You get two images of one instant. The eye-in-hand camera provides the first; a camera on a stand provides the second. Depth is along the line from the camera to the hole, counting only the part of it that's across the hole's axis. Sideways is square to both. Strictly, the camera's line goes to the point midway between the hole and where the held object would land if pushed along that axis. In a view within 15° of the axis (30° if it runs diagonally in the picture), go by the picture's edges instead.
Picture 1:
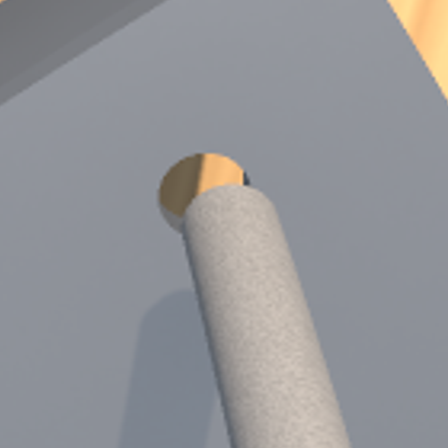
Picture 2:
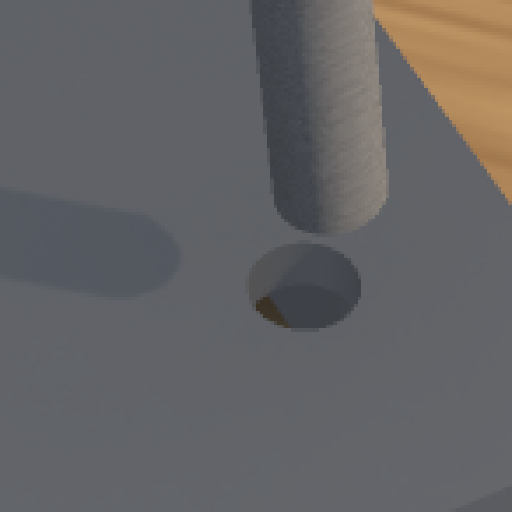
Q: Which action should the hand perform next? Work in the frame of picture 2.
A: Tilt the held workpiece's rear end 6 degrees right, pivoting on its leading end. Shift the held workpiece 1.8 mm left and 0.7 mm farther from the camera. Then push it straight in.
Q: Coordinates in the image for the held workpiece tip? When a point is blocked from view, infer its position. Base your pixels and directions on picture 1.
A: (228, 220)
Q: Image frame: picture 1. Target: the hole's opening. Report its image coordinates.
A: (205, 196)
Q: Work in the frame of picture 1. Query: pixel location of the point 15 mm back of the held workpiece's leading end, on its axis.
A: (255, 315)
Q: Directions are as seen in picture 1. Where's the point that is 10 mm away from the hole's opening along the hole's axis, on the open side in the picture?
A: (222, 242)
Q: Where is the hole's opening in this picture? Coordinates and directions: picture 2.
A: (304, 286)
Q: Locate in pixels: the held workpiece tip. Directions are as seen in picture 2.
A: (331, 201)
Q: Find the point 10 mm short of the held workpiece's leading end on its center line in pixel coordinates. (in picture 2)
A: (321, 97)
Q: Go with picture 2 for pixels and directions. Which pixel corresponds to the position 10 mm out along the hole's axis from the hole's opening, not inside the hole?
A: (306, 189)
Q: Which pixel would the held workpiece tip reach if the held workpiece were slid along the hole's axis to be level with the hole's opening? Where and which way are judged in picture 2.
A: (328, 293)
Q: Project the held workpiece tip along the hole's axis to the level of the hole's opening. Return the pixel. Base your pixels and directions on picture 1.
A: (211, 177)
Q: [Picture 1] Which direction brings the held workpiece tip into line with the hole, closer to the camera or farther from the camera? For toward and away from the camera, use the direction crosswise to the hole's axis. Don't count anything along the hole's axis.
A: farther
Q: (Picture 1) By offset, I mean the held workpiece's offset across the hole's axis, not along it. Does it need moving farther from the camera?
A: Yes.
